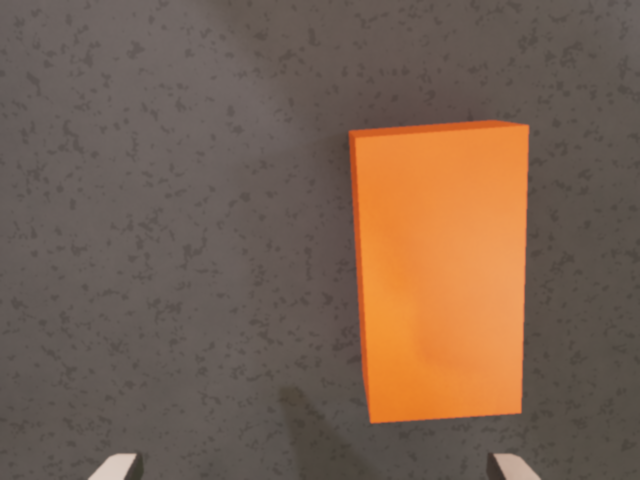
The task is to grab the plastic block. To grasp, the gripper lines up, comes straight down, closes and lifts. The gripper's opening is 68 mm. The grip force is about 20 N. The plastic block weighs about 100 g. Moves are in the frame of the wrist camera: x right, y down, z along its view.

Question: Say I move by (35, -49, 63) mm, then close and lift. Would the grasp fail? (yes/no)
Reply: no

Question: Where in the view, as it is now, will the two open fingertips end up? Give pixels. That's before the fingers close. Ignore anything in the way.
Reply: (320, 224) and (535, 225)

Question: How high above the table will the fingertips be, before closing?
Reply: 8 mm

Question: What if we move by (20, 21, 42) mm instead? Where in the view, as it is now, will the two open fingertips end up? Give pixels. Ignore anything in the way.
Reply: (265, 474) and (511, 474)
